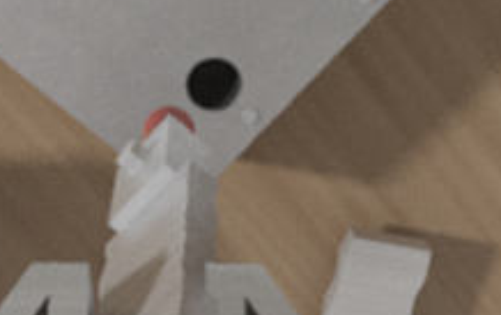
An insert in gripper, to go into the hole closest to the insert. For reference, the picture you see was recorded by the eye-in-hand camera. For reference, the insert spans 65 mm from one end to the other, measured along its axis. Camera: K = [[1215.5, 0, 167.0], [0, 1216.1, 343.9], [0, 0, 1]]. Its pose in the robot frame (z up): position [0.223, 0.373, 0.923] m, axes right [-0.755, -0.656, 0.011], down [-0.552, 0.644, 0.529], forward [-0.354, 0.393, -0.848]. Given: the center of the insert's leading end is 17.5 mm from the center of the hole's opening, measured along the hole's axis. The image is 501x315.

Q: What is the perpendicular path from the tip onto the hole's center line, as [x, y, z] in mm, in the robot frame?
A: [-5.1, -3.7, 0.0]
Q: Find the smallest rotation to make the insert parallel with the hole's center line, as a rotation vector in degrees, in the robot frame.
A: [2, -2, 0]
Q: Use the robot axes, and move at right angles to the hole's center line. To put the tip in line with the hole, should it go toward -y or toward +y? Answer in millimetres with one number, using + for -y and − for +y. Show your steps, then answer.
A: Move to the right ≈ 6.3 mm, along [-0.70, -0.72, 0.00]
Move away from the viewer ≈ 1.1 mm, along [-0.72, 0.70, 0.00]
y: 6.3 × -0.72 + 1.1 × 0.7 = -3.8 mm
Answer: 3.8
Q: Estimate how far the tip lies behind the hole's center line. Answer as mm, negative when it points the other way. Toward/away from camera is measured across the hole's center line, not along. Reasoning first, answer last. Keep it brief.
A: Tip at (169, 129), hole at (213, 84)
Gap along the axis ≈ 17.5 mm
Pushed straight in, it lands at (167, 81)
Its miss has a component of 7.6 px toward the viewer
Scale that way ≈ 7.0 px/mm
Offset = 7.6 / 7.0 = 1.1 mm
Answer: -1.1
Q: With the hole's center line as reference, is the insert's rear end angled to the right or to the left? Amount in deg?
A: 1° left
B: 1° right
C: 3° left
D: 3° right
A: C
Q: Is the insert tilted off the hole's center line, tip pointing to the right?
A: Yes
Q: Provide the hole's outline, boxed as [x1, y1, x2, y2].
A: [187, 59, 240, 110]
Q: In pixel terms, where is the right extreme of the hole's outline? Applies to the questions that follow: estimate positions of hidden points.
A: (240, 82)
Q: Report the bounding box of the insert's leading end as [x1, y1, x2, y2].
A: [143, 105, 195, 153]
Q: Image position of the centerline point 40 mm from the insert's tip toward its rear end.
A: (154, 284)
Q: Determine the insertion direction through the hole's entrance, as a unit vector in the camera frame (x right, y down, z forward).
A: [-0.01, -0.53, 0.85]
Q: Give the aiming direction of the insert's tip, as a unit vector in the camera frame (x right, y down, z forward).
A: [0.04, -0.53, 0.85]
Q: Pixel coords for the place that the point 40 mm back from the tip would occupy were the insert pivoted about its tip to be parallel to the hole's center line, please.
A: (174, 285)
